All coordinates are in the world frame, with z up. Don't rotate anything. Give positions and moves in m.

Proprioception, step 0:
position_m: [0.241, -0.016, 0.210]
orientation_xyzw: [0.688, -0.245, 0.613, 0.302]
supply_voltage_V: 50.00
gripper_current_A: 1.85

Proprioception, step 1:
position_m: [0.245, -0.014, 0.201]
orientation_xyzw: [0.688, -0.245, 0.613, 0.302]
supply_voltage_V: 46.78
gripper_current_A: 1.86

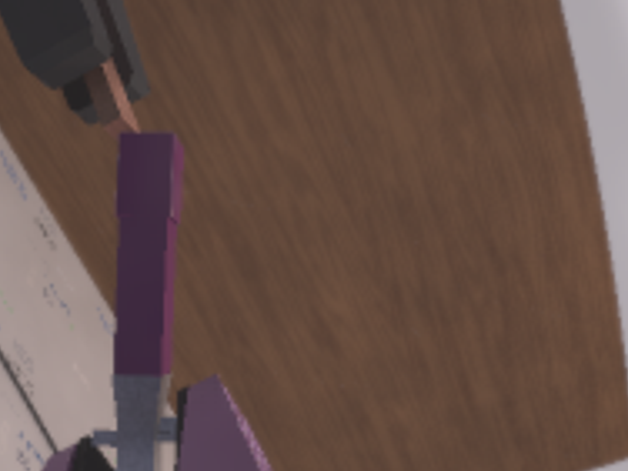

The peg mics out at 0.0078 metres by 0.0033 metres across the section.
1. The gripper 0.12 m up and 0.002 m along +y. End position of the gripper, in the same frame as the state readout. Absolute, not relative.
[0.245, -0.012, 0.321]

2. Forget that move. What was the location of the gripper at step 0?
[0.241, -0.016, 0.210]
